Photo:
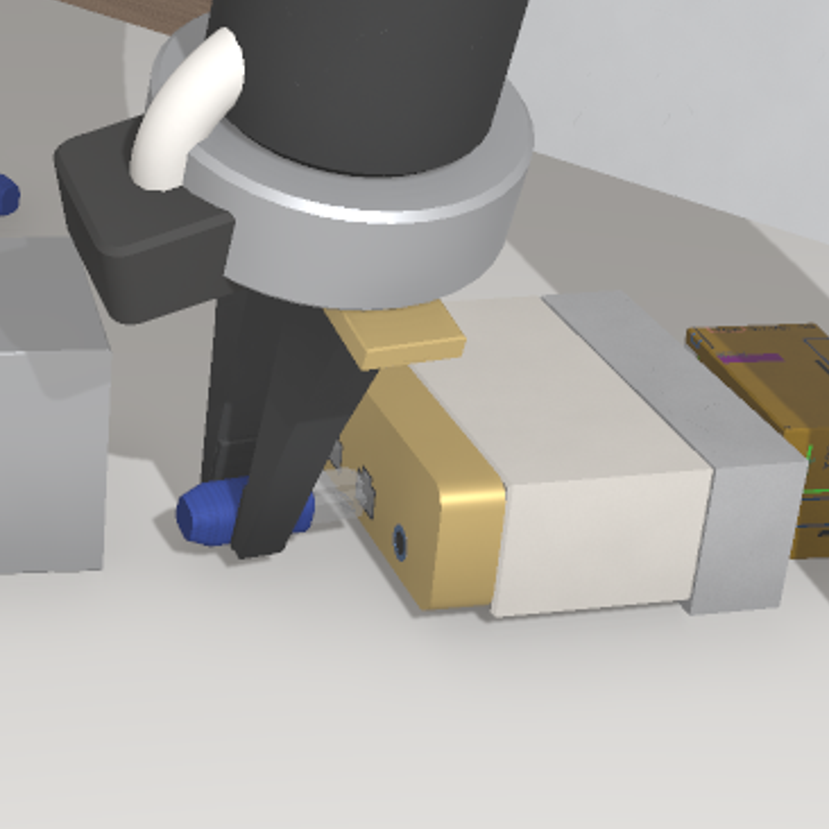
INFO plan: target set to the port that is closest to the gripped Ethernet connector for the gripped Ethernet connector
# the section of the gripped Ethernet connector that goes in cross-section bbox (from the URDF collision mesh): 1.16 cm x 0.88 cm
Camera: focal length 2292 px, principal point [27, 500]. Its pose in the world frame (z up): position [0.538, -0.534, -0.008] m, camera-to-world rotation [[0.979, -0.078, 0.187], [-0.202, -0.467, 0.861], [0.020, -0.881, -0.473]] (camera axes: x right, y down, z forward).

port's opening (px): [365, 494]
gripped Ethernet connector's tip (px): [355, 491]
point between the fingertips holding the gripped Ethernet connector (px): [240, 521]
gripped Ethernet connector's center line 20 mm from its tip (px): [284, 502]
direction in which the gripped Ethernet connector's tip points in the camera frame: [0.94, -0.14, 0.29]
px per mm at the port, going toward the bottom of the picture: 3.9
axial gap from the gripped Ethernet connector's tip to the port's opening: 2.1 mm
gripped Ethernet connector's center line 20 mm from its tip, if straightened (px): [280, 497]
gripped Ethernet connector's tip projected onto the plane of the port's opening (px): [363, 490]
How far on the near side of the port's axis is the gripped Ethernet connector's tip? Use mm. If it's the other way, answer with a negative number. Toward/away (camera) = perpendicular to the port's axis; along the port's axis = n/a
-1.6
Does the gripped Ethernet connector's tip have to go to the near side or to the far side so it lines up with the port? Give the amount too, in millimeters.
near side, 1.6 mm
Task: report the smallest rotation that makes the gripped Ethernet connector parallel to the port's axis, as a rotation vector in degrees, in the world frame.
[0, 0, -7]
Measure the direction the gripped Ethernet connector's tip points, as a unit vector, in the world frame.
[0.99, 0.13, 0.01]
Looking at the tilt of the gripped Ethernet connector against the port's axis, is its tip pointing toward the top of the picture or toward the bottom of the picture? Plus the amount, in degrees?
up, 4 deg
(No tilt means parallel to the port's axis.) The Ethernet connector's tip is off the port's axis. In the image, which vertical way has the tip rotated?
Up
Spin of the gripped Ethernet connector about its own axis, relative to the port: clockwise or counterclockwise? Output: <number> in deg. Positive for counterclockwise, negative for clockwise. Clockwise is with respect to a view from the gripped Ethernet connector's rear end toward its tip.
-17
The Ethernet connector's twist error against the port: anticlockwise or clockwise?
The twist error is clockwise.
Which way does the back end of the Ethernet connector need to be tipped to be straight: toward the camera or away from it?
The back end needs to be tipped away from the camera.
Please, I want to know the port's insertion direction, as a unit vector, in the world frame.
[1.00, 0.00, 0.00]
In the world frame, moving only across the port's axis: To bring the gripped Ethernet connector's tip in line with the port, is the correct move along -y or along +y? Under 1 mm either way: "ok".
-y
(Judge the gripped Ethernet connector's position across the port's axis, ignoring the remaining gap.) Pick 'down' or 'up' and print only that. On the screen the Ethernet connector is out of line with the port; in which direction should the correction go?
down
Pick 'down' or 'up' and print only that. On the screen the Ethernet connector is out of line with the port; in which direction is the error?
up
